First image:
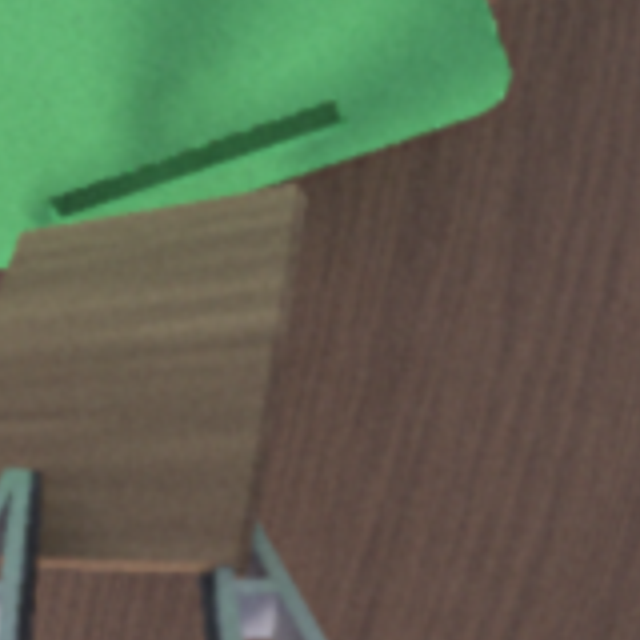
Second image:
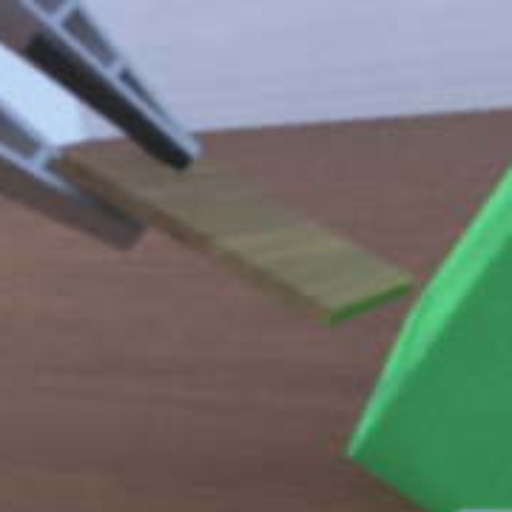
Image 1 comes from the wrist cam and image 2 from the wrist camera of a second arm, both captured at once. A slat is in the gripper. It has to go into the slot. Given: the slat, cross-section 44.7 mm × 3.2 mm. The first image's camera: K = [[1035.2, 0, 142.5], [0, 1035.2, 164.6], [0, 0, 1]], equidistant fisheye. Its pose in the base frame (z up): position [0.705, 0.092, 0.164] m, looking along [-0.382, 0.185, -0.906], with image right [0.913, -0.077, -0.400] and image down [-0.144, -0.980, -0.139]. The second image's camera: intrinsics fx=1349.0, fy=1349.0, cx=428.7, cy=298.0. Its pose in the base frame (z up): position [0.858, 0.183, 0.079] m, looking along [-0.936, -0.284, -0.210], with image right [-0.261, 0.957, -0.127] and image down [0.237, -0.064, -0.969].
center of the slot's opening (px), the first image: (189, 165)
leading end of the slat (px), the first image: (153, 215)
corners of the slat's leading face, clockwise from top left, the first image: (19, 230), (297, 182), (306, 197), (31, 243)
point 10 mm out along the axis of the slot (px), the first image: (185, 211)
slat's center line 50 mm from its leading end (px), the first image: (67, 555)
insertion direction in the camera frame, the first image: [0.09, -0.61, 0.79]
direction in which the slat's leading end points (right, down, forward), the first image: [0.20, -0.75, 0.62]
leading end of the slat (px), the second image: (375, 301)
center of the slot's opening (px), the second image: (411, 330)
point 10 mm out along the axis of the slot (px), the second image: (361, 295)
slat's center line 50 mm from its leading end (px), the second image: (130, 161)
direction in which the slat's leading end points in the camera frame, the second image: [0.86, 0.48, -0.18]
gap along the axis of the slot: 7.4 mm
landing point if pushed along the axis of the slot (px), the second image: (412, 326)
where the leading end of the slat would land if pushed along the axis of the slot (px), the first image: (157, 182)

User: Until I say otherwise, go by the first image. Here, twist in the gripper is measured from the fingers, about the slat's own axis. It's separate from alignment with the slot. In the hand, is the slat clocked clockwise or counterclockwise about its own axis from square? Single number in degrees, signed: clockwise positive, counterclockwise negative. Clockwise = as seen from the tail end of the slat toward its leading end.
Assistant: -30

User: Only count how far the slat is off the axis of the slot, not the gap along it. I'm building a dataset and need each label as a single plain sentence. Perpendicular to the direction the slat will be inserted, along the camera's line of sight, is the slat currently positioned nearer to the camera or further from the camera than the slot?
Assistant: It is positioned further from the camera.

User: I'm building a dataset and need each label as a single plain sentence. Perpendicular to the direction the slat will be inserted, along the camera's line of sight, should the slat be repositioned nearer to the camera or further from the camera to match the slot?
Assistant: It should be repositioned nearer to the camera.

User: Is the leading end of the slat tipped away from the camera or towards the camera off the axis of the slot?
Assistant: towards

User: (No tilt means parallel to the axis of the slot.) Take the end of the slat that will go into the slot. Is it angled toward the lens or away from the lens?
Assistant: Toward the lens

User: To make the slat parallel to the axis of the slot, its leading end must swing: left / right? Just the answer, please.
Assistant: left

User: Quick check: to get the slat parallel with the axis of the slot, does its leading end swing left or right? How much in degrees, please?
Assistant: left, 6 degrees

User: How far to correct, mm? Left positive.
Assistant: -4.3 mm

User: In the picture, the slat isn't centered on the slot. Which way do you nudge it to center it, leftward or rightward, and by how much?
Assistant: Rightward, 4.3 mm

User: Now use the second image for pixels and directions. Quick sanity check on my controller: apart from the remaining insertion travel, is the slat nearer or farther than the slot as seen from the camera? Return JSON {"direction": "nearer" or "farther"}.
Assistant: {"direction": "farther"}

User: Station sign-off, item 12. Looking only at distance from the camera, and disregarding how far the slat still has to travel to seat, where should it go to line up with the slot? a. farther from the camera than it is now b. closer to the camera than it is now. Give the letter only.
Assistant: b

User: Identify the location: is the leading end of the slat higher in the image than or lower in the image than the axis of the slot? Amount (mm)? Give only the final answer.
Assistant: higher, 0.6 mm
